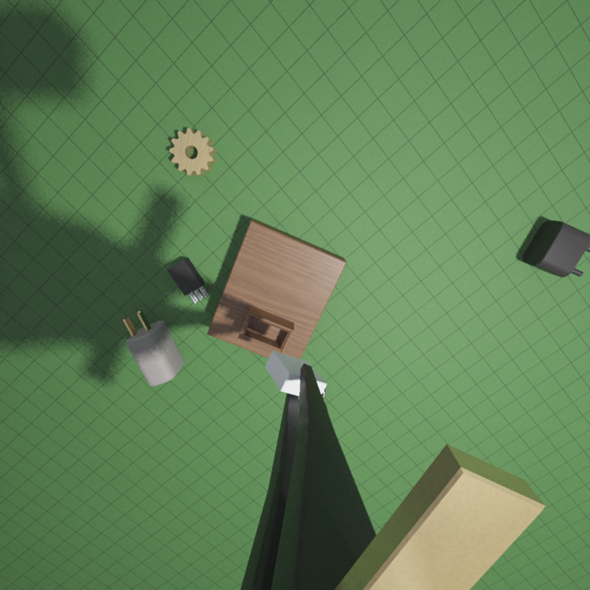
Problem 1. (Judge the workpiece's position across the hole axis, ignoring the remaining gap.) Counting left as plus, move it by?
16.1 mm

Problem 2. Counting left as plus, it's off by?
-16.1 mm

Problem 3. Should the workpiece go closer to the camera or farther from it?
Farther

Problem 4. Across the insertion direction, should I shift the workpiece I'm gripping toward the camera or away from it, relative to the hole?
I should shift it away from the camera.

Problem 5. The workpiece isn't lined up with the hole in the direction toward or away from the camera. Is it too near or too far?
Too near

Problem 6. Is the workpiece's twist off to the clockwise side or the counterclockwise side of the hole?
clockwise

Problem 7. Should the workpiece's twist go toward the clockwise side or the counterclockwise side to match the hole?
counterclockwise

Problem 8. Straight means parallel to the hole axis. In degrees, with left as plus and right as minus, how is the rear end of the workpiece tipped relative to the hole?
-22°

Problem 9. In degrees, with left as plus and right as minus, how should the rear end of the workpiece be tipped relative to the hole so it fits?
+22°
